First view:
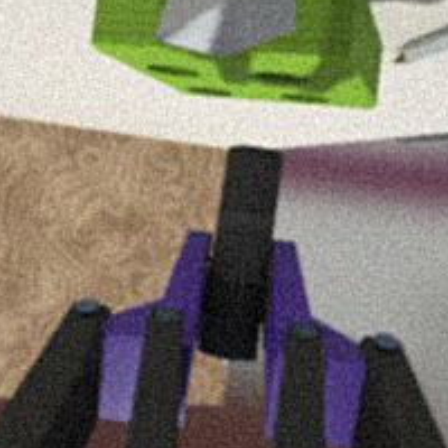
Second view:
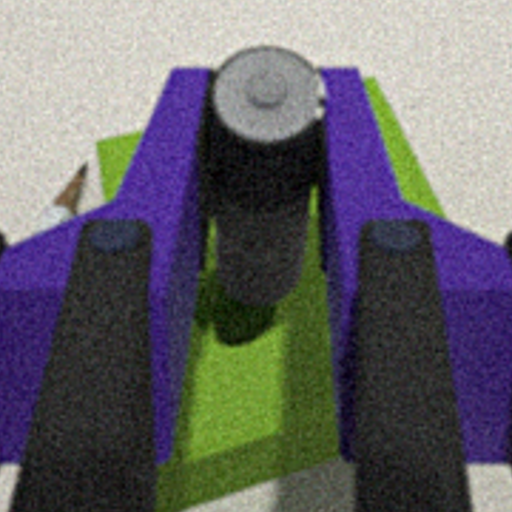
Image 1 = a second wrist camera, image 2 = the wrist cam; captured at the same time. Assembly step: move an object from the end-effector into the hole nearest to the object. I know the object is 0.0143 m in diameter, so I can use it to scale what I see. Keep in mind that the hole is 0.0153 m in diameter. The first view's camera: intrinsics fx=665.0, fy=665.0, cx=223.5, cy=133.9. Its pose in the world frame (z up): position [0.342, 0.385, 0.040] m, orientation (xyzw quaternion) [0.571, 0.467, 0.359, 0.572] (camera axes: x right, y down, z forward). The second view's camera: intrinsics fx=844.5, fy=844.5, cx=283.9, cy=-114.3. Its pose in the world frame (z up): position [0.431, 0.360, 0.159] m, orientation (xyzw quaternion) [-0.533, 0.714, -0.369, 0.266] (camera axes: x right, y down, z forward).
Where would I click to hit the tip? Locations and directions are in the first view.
(256, 151)
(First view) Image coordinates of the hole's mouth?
(282, 78)
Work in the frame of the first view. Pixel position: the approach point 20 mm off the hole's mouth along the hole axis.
(273, 154)
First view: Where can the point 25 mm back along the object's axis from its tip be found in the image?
(241, 250)
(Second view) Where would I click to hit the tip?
(259, 260)
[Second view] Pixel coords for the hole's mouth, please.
(234, 303)
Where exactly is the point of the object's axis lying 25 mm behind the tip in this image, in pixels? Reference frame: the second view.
(262, 188)
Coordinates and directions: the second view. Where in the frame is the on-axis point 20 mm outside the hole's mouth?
(232, 241)
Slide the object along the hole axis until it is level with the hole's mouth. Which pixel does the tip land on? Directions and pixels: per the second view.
(260, 322)
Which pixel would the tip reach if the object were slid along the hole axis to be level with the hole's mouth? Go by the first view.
(265, 74)
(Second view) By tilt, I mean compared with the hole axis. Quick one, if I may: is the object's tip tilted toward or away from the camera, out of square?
Away
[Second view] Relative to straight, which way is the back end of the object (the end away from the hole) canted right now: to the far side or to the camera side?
Camera side
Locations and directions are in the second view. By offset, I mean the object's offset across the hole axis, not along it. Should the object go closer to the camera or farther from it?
Farther
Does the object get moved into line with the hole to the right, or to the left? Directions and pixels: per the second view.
left
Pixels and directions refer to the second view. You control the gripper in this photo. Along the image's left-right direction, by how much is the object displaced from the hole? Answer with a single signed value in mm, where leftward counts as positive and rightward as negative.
-4 mm
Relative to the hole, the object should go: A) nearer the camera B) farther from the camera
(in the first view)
B
